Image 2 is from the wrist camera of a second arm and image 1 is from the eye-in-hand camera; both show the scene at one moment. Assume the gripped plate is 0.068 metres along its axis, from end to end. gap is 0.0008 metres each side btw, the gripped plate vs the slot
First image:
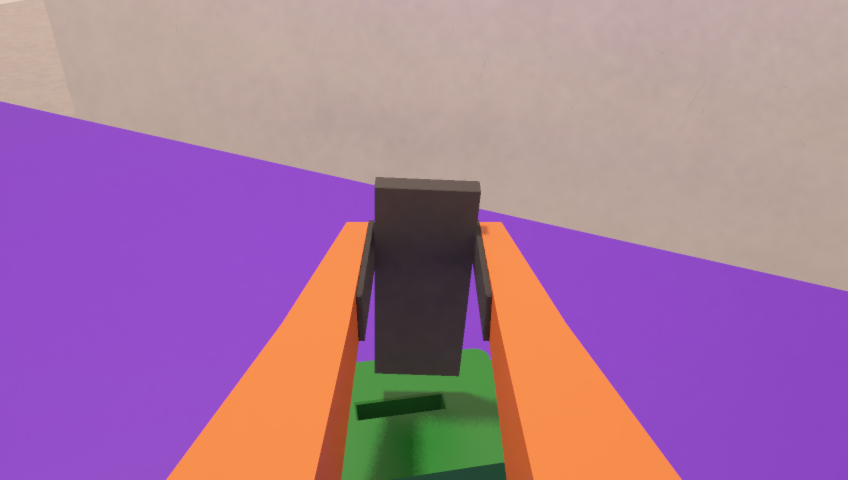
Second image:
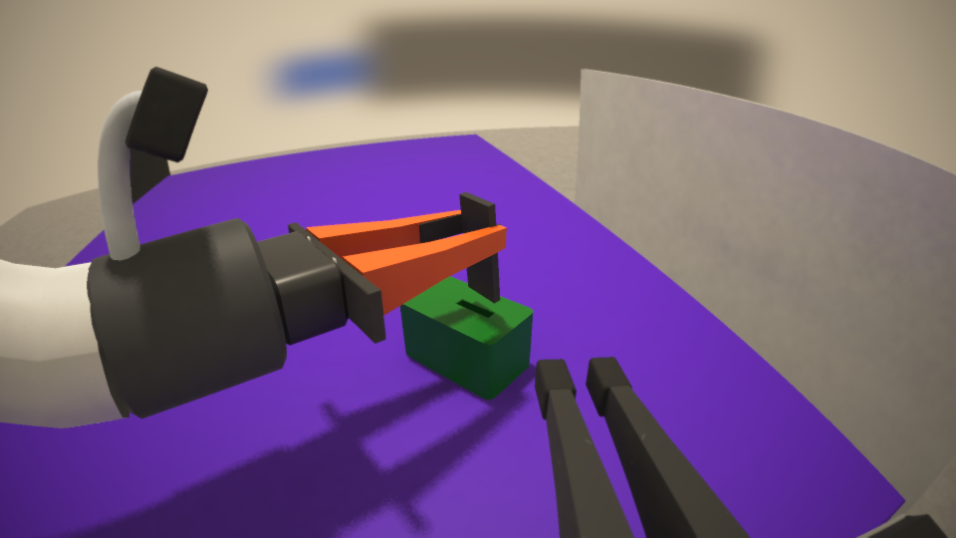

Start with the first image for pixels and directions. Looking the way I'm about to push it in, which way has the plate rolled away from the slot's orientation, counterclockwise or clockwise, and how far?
Clockwise, 11°.
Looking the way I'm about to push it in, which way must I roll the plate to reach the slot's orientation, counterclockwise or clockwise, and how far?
Counterclockwise, 11°.
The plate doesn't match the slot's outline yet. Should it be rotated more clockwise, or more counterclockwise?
It should be rotated more counterclockwise.
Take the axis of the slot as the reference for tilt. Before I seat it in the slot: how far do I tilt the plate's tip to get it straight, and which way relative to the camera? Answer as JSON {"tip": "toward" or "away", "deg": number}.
{"tip": "toward", "deg": 6}
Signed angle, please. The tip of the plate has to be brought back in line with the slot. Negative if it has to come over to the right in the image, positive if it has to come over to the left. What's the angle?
-2°
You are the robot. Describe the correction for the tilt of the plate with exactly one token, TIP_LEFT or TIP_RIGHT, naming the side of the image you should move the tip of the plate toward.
TIP_RIGHT
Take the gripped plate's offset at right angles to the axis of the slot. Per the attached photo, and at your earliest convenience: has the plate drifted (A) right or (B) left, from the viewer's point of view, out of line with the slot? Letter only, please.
A
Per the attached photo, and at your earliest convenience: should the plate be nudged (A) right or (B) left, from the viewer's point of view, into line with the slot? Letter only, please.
B
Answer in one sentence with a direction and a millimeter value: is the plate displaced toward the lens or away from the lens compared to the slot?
It is displaced 3.8 mm away from the lens.
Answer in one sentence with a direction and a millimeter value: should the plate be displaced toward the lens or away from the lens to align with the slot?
It should be displaced 3.8 mm toward the lens.
